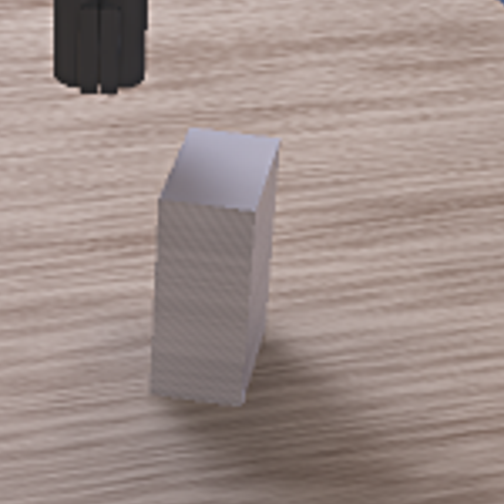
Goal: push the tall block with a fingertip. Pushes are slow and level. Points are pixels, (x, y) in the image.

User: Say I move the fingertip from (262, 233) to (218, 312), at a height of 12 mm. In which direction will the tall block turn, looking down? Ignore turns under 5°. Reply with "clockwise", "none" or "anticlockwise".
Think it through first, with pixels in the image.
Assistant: In the image, it goes mostly down.
The center of mass is at (215, 265). Projected to the push's height, it's at (211, 325).
The push's line passes through the center of mass.
Pushing down, through the center of mass, slides it with almost no turn.
Answer: none
